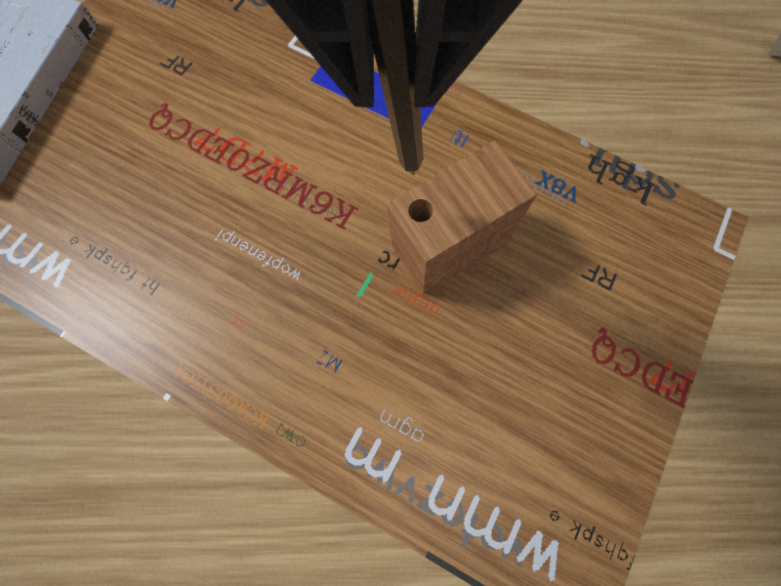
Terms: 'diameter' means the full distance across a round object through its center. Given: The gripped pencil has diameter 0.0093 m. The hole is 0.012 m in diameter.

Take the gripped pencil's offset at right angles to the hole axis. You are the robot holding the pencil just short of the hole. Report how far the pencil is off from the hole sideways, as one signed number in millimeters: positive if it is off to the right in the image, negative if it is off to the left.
-3.7 mm
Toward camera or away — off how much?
3.0 mm away from the camera.
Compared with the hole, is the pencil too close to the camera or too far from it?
Too far
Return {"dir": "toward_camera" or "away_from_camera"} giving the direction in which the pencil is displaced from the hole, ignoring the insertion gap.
{"dir": "away_from_camera"}
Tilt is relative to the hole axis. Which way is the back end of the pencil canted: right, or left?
It's canted left.
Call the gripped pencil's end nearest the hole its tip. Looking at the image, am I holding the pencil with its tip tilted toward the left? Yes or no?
No
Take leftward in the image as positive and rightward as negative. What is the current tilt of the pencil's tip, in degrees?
-2.5°
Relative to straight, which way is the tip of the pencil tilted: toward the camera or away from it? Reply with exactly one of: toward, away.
away
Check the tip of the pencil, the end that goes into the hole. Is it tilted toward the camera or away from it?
Away from it
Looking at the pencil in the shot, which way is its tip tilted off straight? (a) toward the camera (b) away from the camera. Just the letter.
b
